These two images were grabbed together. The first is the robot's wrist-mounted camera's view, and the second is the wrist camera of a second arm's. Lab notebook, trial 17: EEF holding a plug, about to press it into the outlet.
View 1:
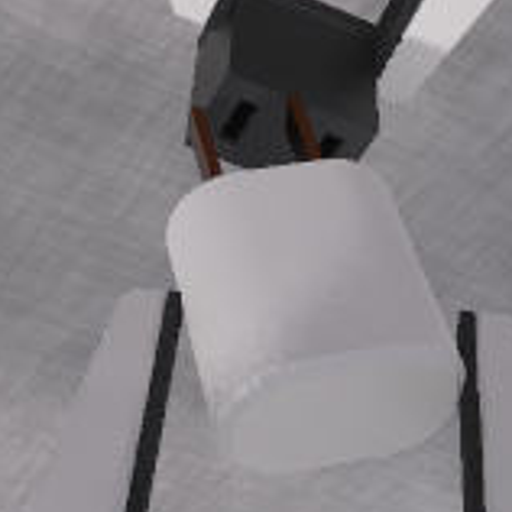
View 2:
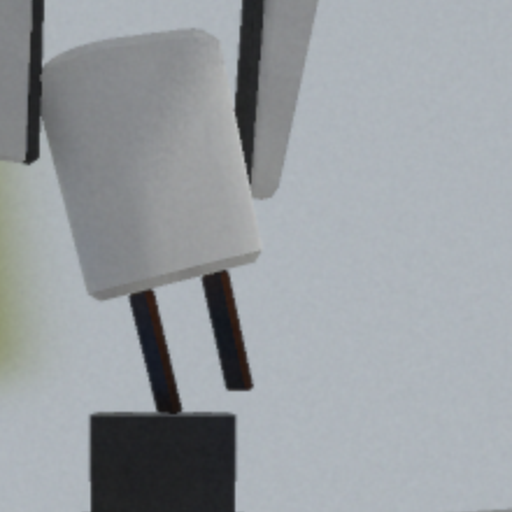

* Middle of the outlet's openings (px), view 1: (281, 139)
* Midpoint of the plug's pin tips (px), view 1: (244, 117)
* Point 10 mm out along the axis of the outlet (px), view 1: (278, 190)
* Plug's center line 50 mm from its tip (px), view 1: (345, 416)
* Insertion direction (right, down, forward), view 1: [0.01, -0.65, 0.76]
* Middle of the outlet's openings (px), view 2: (162, 413)
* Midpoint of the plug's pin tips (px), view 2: (205, 401)
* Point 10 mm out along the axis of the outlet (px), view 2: (162, 349)
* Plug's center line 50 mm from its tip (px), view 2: (125, 56)
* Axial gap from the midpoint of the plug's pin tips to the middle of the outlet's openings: 2.0 mm
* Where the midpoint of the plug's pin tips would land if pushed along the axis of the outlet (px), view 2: (205, 414)
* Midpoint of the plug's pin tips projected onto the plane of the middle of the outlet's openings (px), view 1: (244, 108)
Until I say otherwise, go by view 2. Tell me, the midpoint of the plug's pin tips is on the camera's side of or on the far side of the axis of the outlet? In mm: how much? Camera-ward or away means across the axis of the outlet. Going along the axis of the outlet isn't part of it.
Camera's side, 2.6 mm
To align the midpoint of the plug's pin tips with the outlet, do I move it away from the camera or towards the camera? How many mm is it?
Away, 2.6 mm
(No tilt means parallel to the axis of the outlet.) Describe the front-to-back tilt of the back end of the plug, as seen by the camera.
Leaning toward the camera
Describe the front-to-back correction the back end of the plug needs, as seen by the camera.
Leaning away from the camera
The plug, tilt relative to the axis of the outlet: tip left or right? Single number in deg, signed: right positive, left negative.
14
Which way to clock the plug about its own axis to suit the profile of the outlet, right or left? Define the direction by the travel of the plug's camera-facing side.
Left
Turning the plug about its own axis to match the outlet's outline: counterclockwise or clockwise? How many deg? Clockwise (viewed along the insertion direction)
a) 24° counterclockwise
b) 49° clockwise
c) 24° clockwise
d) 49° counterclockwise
c
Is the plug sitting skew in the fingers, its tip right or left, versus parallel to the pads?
Right
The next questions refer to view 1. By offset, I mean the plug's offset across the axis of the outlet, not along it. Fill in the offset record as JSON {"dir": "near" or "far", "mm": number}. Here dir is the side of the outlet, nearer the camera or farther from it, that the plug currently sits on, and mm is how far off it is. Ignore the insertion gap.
{"dir": "near", "mm": 5.1}
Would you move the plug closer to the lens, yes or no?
No
